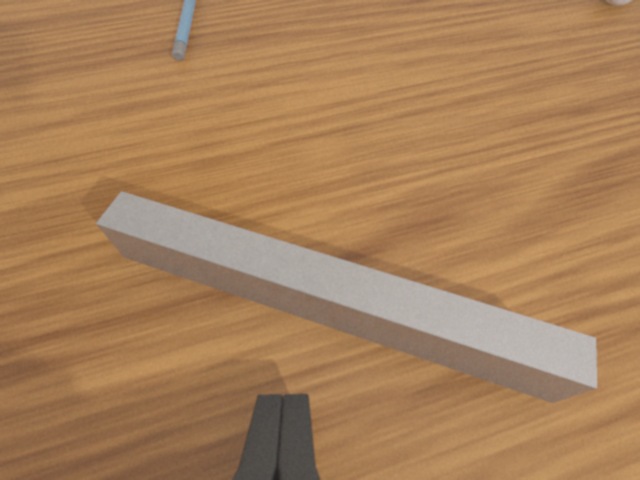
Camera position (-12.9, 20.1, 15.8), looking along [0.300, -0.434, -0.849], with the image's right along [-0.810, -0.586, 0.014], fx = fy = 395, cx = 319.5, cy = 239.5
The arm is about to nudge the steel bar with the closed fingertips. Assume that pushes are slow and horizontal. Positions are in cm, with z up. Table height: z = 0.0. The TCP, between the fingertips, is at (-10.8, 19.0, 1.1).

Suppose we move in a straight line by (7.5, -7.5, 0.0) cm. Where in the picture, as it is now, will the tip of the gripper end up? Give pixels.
(259, 176)

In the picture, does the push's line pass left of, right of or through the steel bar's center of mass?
Left of it

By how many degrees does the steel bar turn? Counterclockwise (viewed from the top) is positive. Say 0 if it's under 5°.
-30
